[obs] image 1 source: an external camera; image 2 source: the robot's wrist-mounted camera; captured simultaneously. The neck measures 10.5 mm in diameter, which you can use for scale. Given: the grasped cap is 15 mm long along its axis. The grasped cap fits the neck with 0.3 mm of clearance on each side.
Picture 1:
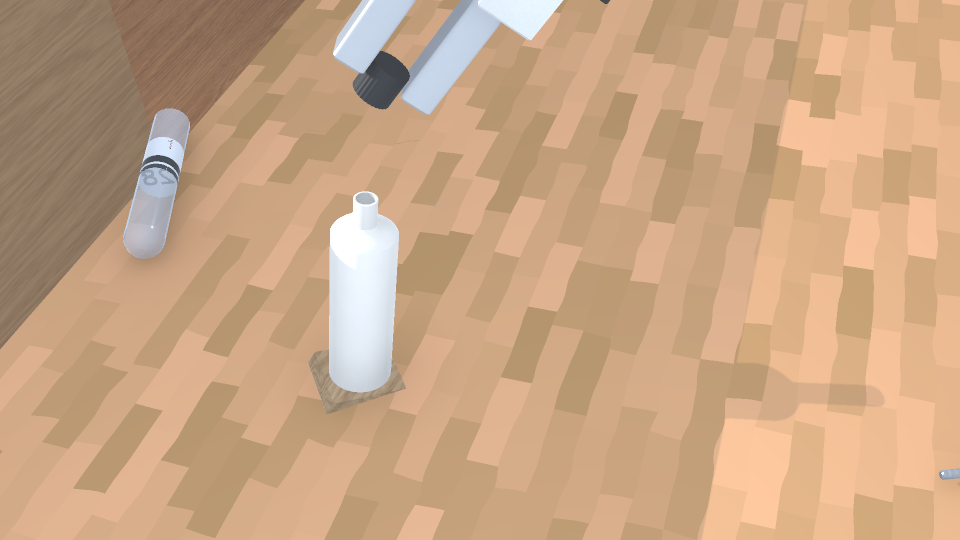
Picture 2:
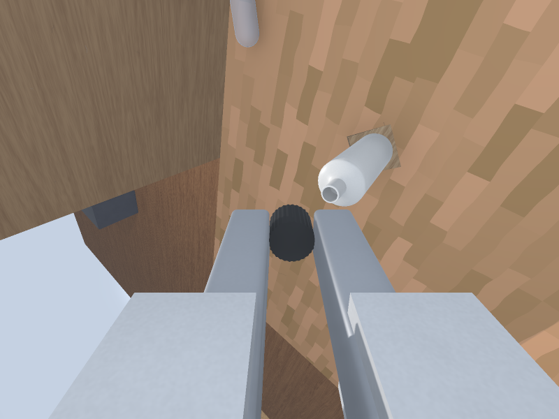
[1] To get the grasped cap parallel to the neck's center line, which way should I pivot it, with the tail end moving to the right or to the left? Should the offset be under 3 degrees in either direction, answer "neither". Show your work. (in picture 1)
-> Leading end at (370, 94)
10 mm back along its center line: (384, 75)
If it were straight, that would be at (371, 71)
The difference has a component of 13.1 px to the right
At about 2.6 px/mm, that's 13.1 / 2.6 = 5.0 mm
Its tail end leans asin(5.0 / 10) = 30° that way, so its leading end points to the left
So: Left
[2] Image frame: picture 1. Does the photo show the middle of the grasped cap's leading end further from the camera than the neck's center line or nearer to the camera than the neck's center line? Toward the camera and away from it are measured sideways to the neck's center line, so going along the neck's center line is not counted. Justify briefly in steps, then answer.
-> Picture 1: leading end at (370, 94), neck at (365, 198)
Picture 2: leading end at (290, 223), neck at (329, 194)
Let g be the gap along the axis, d the offset away from picture 1's camera, and s the offset to the right in picture 1
s ≈ 0.6 mm
In picture 1 it looks 40.8 mm out along the axis: 0.81 g + 0.59 d = 40.8
In picture 2 it looks 19.5 mm out along the axis: 0.5 g - 0.65 d - 0.58 s = 19.5
Solving: g = 46.5 mm, d = 5.3 mm
So: Further
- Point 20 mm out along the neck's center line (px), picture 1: (367, 158)
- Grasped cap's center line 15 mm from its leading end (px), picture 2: (291, 242)
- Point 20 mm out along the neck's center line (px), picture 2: (315, 208)
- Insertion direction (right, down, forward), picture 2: [0.50, -0.38, 0.78]
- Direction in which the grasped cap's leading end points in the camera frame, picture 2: [0.00, -0.40, 0.92]
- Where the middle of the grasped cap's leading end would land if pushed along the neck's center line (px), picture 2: (330, 185)
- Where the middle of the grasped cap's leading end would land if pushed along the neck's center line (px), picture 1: (367, 191)
